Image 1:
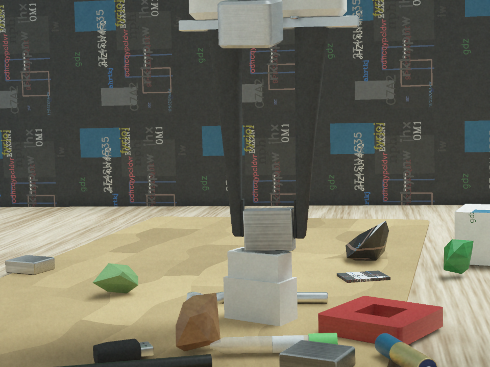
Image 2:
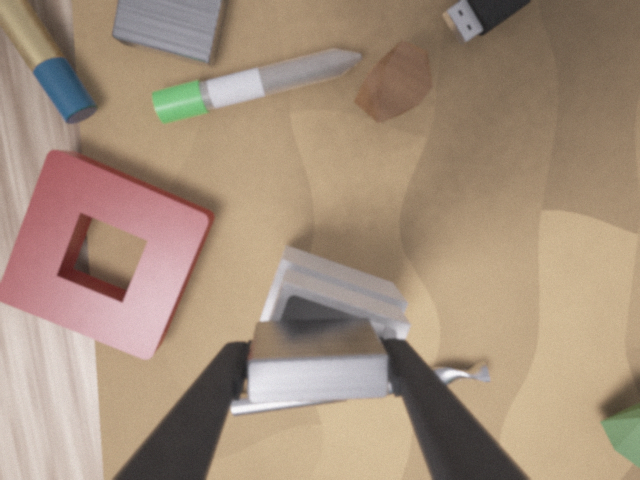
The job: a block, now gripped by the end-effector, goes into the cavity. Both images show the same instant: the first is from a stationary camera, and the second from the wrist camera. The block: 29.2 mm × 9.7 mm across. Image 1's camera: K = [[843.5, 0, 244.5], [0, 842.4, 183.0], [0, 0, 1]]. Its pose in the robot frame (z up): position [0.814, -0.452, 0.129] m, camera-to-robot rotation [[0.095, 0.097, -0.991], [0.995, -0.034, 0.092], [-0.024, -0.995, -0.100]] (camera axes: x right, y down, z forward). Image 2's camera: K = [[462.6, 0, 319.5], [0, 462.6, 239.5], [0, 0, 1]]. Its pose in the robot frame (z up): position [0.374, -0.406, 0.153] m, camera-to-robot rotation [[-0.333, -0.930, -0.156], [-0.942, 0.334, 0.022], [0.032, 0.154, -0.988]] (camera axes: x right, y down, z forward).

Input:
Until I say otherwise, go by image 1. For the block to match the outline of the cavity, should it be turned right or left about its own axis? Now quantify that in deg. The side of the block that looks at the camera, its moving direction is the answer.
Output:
left, 21°
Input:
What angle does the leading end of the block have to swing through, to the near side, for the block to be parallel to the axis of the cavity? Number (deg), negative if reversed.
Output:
-1
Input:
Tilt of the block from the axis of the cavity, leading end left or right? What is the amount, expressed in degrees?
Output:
right, 1°
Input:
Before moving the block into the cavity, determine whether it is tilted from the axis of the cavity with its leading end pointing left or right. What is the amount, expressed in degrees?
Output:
right, 1°
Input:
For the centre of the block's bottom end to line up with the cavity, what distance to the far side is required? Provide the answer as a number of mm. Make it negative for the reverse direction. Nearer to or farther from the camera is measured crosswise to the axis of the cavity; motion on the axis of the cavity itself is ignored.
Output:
0
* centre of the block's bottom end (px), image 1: (270, 250)
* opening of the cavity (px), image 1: (259, 251)
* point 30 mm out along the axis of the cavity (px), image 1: (258, 200)
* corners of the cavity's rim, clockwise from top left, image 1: (233, 250), (242, 247), (285, 251), (276, 254)
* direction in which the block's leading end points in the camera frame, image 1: [0.05, 1.00, 0.08]
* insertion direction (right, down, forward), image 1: [0.02, 0.99, 0.10]
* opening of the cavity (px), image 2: (338, 330)
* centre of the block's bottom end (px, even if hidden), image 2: (313, 336)
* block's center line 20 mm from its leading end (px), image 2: (317, 371)
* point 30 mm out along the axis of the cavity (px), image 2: (349, 384)
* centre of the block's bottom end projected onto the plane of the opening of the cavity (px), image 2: (313, 335)
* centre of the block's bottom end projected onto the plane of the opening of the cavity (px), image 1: (270, 251)
